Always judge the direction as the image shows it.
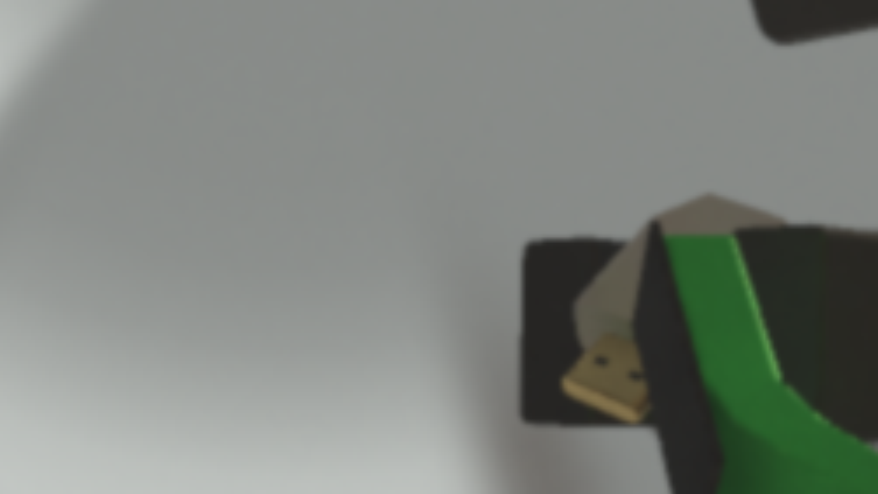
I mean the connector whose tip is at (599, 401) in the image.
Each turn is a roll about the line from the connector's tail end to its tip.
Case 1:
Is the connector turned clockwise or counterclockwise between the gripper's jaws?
clockwise
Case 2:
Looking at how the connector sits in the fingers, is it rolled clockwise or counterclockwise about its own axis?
clockwise
